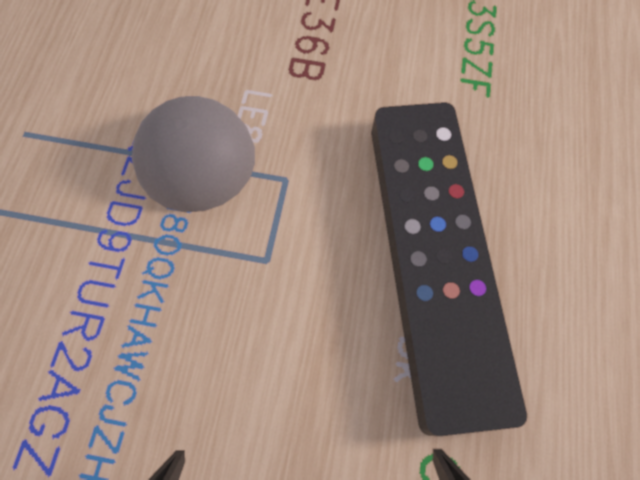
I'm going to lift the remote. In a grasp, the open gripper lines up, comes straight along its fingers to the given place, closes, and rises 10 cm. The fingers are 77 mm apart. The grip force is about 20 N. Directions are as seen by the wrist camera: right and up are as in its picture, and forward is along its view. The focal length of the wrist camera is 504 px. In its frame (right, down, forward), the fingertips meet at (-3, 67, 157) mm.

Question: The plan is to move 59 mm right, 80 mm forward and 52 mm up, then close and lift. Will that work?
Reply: Yes

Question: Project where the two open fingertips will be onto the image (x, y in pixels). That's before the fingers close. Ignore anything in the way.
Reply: (356, 272) and (519, 272)

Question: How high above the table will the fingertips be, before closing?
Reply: 7 mm

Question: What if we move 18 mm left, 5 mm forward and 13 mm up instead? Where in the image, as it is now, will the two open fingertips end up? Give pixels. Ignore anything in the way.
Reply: (132, 407) and (373, 406)

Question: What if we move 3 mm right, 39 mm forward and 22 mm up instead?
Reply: (221, 356) and (419, 356)
